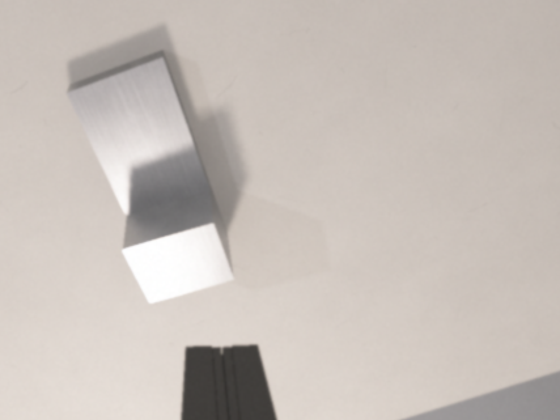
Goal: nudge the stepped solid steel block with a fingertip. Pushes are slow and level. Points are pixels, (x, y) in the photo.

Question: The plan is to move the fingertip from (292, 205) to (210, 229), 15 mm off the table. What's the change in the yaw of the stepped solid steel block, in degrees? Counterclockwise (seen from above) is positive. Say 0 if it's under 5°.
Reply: -16
